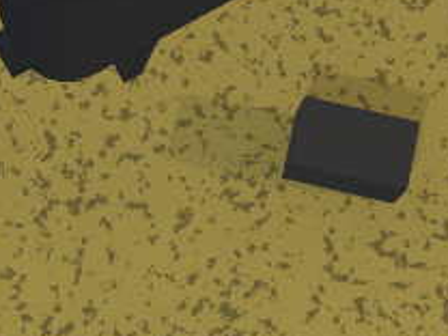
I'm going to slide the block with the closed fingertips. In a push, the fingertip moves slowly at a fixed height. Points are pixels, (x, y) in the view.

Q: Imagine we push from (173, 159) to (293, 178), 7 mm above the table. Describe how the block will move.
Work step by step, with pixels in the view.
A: In the view, it goes mostly right.
The center of mass is at (349, 150).
The push's line passes below the center of mass.
Pushing right, below the center of mass, turns it counterclockwise.
Answer: It slides, and turns counterclockwise by about 10° (seen from above).
